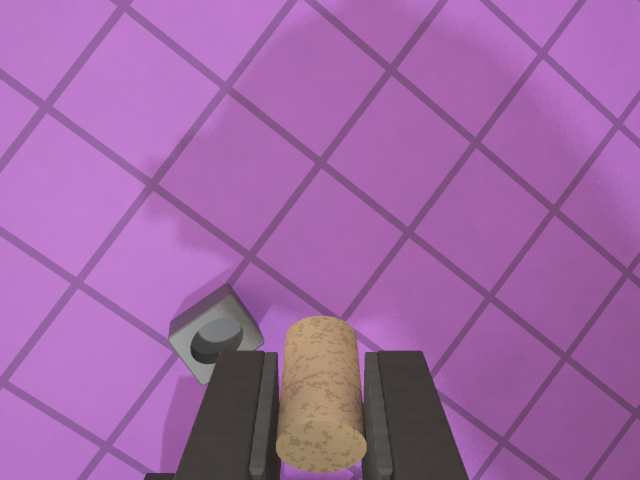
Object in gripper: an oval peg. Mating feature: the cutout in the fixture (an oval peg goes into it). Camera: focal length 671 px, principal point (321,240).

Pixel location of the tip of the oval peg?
(321,338)

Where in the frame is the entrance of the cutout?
(216,341)

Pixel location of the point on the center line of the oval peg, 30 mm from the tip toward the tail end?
(321,446)

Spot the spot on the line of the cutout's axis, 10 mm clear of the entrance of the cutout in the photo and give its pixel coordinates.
(218,352)

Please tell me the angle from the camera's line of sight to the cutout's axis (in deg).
15°

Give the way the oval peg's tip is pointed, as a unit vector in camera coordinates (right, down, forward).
[0.00, -0.39, 0.92]

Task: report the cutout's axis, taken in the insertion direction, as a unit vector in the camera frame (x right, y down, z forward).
[-0.19, -0.11, 0.98]

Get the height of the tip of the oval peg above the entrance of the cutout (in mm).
40.0 mm

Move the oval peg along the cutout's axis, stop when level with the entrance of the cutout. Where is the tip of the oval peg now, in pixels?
(289,296)

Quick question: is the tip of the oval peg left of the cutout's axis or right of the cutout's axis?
right

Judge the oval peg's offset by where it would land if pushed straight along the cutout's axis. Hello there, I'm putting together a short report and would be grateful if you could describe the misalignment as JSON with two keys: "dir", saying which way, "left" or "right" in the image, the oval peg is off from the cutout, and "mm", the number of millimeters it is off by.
{"dir": "right", "mm": 17.8}

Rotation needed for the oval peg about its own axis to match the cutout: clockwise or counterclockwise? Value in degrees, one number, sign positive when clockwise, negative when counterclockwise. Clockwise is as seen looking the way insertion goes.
-32

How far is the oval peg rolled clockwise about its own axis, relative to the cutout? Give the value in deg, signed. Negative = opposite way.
+32

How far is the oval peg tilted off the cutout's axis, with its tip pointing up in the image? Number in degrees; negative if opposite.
+17

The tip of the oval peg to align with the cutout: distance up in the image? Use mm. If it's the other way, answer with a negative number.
-10.3

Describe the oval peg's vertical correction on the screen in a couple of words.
Move it down

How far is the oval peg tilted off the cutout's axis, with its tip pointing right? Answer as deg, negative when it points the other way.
+11

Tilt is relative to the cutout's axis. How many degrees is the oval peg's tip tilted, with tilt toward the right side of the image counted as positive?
11°
